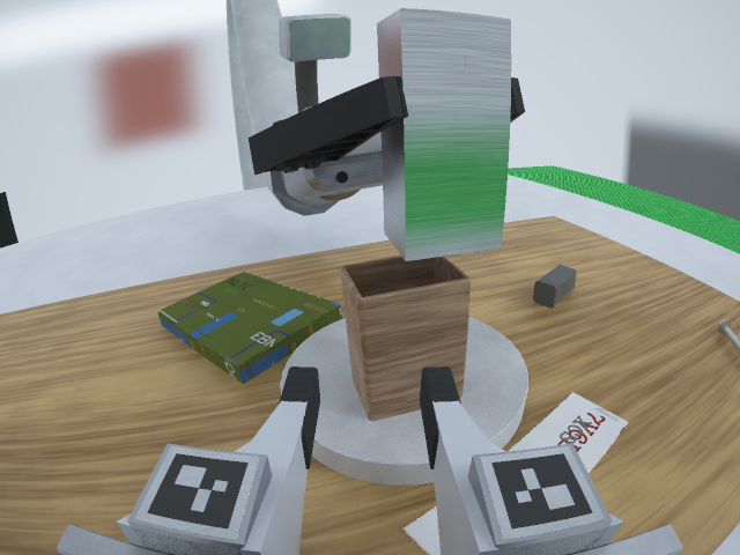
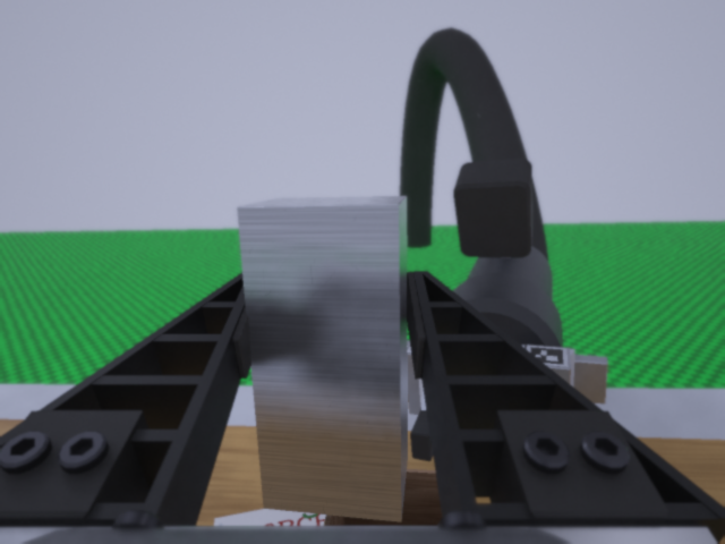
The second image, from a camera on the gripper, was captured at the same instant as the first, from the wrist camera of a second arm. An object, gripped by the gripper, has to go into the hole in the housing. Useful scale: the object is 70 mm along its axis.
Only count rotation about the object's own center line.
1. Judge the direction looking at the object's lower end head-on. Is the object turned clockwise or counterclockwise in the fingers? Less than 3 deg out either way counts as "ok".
counterclockwise
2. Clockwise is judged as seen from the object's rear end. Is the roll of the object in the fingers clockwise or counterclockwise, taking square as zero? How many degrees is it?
9 deg clockwise
